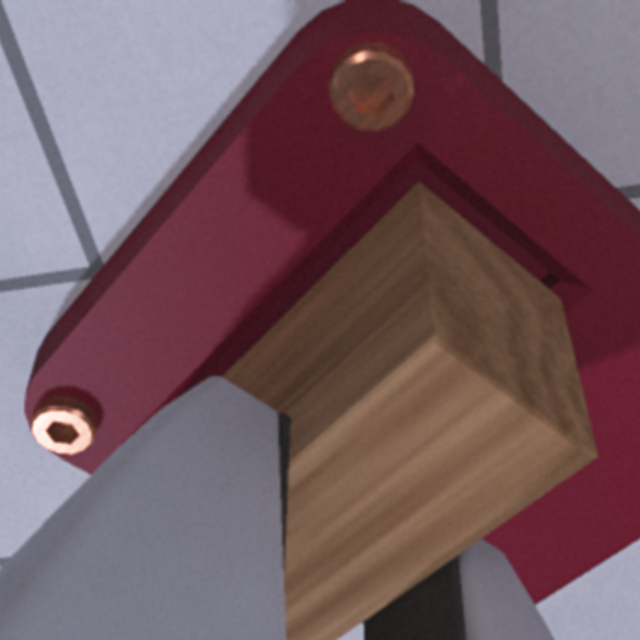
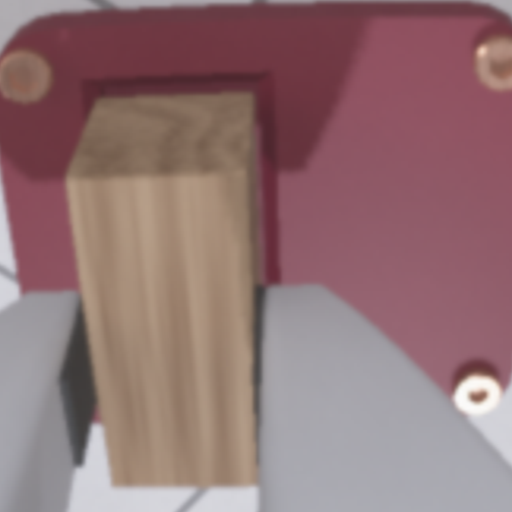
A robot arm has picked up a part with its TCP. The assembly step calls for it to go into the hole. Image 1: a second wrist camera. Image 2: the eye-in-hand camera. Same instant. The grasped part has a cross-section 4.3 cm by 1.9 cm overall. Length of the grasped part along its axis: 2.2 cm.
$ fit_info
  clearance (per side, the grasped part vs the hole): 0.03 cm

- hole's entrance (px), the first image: [340, 374]
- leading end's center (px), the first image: [340, 379]
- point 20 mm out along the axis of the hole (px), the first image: [342, 515]
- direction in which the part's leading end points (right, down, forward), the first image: [-0.01, -0.74, 0.67]
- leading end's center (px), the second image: [187, 249]
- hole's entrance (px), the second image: [189, 246]
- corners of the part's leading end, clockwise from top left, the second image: [97, 98], [253, 92], [266, 381], [131, 384]
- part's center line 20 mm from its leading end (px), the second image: [173, 335]
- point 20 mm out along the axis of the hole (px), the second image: [176, 331]
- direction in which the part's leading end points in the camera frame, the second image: [0.01, -0.58, 0.81]
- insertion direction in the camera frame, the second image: [0.00, -0.58, 0.82]
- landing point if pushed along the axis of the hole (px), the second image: [187, 245]
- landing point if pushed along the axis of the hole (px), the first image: [340, 372]

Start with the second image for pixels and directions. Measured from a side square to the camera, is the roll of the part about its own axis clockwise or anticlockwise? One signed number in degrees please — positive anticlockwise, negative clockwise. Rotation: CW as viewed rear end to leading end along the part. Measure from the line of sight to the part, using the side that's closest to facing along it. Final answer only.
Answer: 12

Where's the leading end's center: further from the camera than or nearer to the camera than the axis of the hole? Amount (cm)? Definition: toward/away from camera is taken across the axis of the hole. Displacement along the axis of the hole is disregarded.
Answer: nearer, 0.01 cm

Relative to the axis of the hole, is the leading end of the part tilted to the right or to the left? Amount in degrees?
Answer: 0°

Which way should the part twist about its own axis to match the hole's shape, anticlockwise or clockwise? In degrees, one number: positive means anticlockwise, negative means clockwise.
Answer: 0

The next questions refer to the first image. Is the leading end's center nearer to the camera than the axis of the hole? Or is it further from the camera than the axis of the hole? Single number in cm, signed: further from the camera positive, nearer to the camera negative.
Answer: -0.02
